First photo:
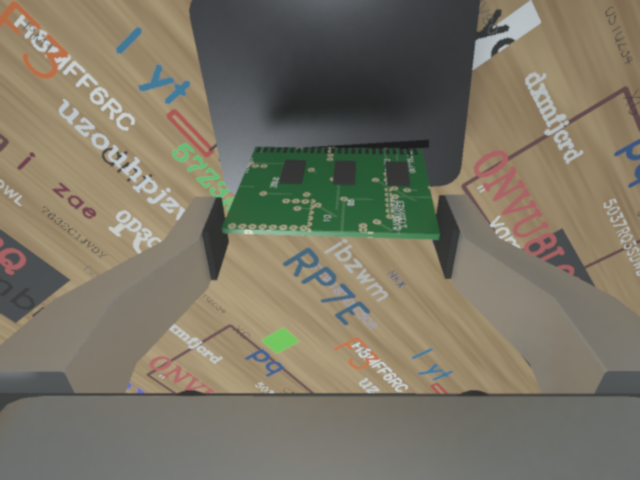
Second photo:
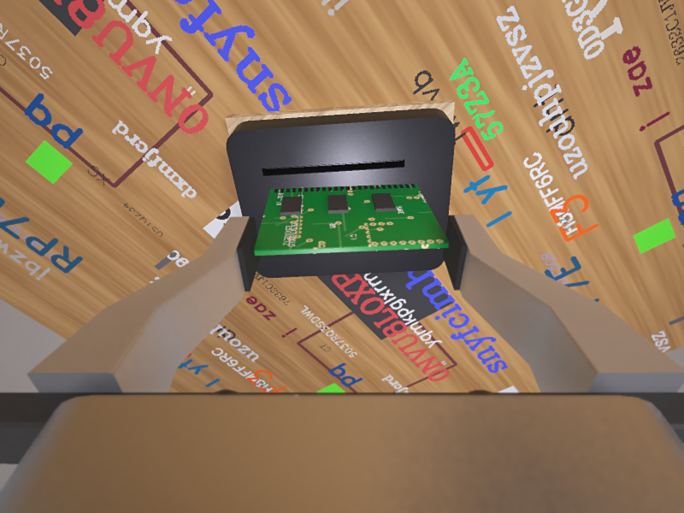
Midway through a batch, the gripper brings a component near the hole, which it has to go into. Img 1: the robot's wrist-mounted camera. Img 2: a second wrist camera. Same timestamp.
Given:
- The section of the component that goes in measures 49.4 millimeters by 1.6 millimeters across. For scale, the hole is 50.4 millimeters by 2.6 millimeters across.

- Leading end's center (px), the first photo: [337, 149]
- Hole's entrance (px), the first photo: [349, 148]
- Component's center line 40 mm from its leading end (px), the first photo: [329, 229]
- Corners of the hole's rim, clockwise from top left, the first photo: [270, 149], [429, 139], [428, 147], [271, 157]
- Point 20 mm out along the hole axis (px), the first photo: [352, 177]
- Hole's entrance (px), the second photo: [332, 168]
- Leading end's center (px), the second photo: [343, 188]
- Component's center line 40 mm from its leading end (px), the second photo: [351, 246]
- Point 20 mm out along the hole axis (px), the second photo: [330, 192]
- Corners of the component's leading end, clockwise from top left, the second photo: [272, 188], [414, 183], [414, 187], [272, 193]
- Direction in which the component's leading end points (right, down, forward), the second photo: [-0.05, -0.51, 0.86]
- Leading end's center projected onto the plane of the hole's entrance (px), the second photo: [344, 177]
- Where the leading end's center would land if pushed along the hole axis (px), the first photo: [337, 138]
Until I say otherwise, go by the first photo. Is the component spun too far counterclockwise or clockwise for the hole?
Clockwise
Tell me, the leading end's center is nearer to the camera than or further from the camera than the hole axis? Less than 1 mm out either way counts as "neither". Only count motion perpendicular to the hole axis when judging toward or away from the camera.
Nearer
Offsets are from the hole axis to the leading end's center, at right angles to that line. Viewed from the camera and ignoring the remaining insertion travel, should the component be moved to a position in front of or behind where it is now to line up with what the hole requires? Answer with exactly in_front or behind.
behind
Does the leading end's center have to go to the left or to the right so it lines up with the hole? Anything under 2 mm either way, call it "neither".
Right
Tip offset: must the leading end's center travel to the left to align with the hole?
No
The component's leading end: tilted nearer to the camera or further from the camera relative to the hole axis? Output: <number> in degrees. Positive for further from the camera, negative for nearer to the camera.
-3
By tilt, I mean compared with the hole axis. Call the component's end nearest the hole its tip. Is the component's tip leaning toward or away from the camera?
It's leaning toward the camera.
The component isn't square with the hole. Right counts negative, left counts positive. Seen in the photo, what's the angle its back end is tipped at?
4°
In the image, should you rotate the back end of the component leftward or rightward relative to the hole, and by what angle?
Rightward, 4°
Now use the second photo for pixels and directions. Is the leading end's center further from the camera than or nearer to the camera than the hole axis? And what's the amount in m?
Further, 0.0033 m
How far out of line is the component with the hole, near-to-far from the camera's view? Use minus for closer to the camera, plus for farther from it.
+3.3 mm
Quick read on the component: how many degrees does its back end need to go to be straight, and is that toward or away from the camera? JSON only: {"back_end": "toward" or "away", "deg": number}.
{"back_end": "away", "deg": 4}
